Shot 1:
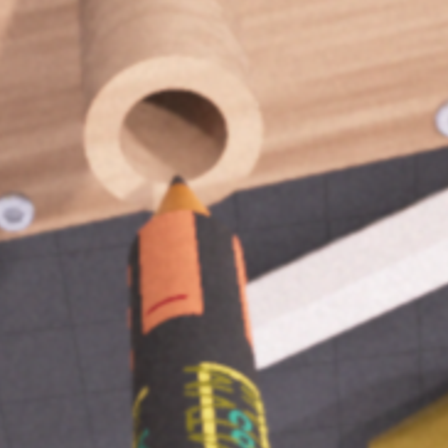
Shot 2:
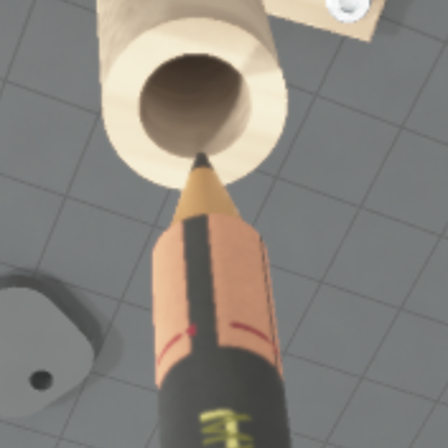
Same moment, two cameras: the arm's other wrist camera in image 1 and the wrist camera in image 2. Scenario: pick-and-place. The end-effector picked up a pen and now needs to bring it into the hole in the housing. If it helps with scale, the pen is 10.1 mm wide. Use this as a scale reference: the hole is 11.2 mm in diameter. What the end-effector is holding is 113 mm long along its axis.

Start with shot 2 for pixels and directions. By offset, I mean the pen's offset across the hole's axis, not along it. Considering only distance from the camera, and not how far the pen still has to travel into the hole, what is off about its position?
It is too far from the camera

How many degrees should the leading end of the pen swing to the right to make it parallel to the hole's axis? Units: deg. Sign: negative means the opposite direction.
-2

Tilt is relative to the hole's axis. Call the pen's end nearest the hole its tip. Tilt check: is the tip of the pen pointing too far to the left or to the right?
right

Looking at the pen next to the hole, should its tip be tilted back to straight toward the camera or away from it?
Its tip should be tilted back away from the camera.

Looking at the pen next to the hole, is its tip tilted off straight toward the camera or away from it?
Its tip is tilted off toward the camera.
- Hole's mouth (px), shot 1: (173, 136)
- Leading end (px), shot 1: (177, 179)
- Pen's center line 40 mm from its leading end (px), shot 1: (197, 407)
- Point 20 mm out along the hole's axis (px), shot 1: (188, 247)
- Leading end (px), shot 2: (201, 156)
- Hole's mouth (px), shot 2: (195, 106)
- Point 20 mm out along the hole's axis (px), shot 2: (210, 204)
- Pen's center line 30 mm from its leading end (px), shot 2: (218, 361)
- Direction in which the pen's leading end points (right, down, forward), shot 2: [-0.07, -0.70, 0.72]
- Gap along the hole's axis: 9.2 mm
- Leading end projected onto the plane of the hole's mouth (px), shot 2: (194, 113)
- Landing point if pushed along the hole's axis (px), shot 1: (171, 131)
